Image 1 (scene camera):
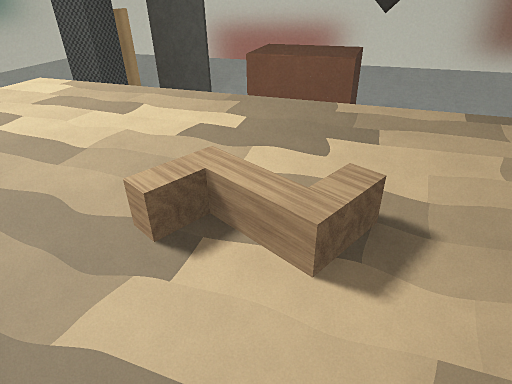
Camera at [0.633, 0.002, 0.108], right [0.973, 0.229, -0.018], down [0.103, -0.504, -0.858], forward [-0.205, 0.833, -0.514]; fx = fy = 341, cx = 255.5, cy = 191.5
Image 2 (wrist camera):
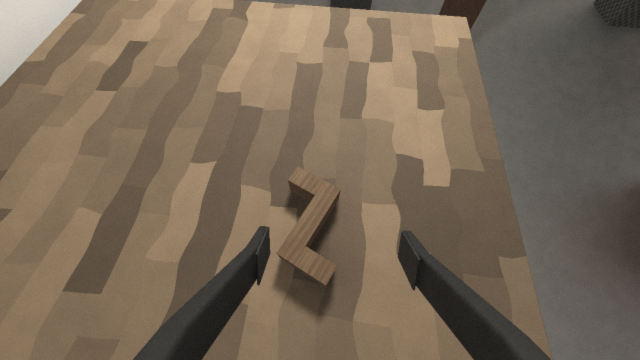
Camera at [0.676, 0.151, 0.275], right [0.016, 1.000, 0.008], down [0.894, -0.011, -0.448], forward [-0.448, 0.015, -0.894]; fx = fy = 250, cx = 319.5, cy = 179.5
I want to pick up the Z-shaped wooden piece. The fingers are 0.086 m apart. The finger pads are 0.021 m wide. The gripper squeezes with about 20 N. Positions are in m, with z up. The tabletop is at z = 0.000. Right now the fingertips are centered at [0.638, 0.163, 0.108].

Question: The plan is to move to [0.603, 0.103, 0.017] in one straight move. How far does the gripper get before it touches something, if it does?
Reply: About 0.104 m
